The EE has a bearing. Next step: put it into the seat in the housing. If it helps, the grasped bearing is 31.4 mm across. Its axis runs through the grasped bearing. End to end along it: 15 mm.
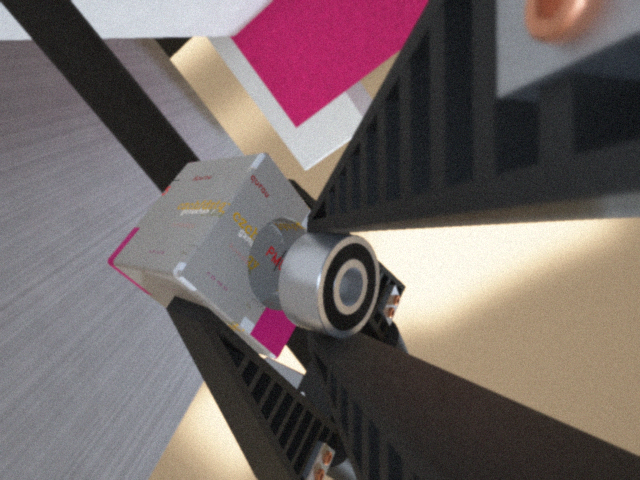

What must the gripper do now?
Tilt the bearing's rear end 3° toward the top of the picture, pivoting on its leading end. Move the bearing 3.9 mm toward the top of the picture. Then push it straight in.
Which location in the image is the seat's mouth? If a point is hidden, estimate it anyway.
(284, 263)
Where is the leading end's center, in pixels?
(313, 279)
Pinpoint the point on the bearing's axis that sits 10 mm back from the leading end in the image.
(337, 284)
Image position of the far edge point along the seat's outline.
(314, 268)
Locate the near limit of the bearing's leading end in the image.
(279, 275)
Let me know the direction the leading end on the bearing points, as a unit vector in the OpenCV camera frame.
[-0.76, -0.09, 0.65]
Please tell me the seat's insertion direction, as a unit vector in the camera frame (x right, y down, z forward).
[-0.75, -0.04, 0.66]
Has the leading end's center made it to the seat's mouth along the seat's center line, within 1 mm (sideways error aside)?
no
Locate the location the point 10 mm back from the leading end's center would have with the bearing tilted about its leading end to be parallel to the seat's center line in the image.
(337, 282)
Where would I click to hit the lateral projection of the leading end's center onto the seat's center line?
(314, 267)
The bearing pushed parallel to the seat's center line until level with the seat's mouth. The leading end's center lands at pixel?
(283, 275)
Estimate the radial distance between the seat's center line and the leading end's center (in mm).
3.9
